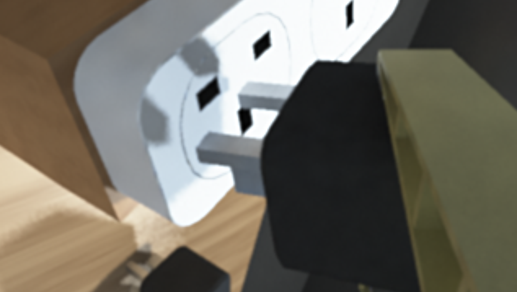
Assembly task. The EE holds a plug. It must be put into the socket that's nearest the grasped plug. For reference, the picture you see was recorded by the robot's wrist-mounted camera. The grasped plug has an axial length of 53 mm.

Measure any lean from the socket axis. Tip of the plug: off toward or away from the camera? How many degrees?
Toward, 6°

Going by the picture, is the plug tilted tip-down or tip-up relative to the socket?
tip-down

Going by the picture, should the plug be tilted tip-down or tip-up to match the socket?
tip-up

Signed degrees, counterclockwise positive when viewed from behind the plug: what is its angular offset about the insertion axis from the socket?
-7

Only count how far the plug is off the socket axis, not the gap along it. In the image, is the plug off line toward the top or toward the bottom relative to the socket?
Toward the bottom

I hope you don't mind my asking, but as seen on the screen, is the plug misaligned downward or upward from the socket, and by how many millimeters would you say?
Downward, 13.6 mm

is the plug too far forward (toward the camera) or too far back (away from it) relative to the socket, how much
too far forward, 7.9 mm
